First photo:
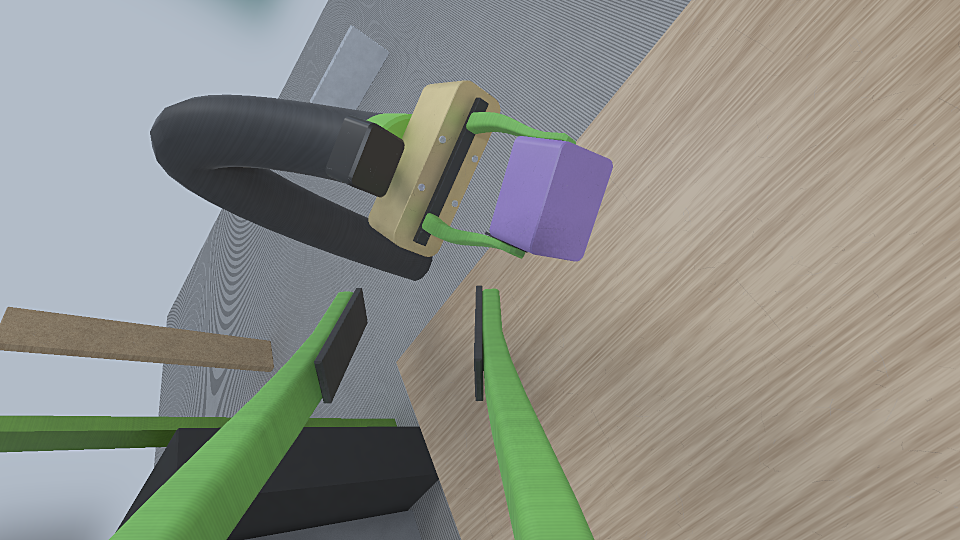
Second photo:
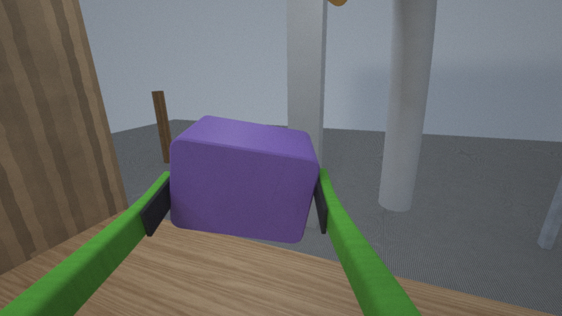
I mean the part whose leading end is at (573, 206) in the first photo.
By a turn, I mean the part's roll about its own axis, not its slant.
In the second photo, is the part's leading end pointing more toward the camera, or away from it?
away

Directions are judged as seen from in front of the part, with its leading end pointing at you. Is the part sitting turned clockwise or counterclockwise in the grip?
counterclockwise
